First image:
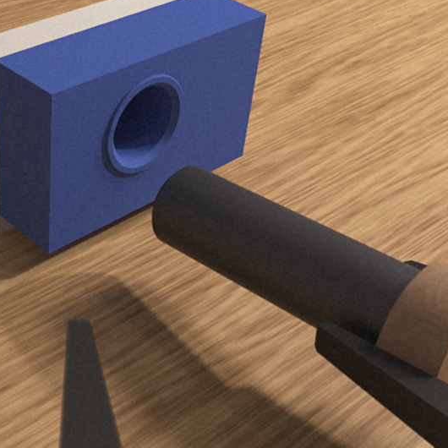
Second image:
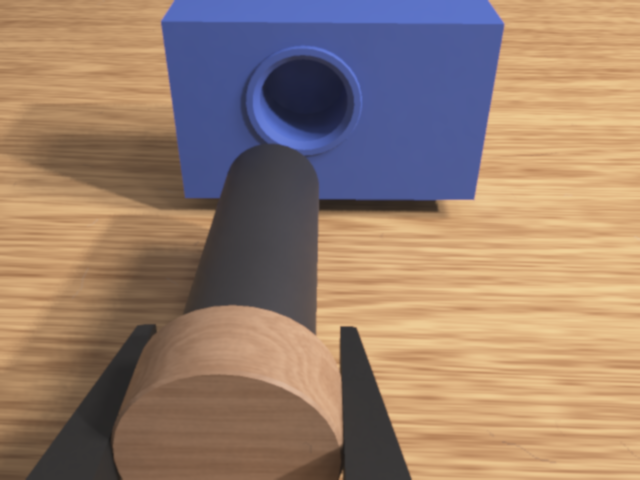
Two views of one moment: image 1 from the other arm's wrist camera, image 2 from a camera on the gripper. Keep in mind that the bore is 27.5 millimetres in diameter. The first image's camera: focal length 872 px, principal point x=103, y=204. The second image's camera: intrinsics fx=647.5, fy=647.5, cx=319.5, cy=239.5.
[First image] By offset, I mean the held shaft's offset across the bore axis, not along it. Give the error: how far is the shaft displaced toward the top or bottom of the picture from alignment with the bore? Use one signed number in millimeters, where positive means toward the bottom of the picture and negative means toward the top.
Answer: +16.3 mm
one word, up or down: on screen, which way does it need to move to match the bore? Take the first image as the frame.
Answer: up
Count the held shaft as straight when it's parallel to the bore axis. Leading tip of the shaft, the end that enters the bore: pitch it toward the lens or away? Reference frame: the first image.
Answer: Toward the lens
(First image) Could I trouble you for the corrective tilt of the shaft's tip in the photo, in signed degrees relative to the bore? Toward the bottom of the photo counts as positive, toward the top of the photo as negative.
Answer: -5°
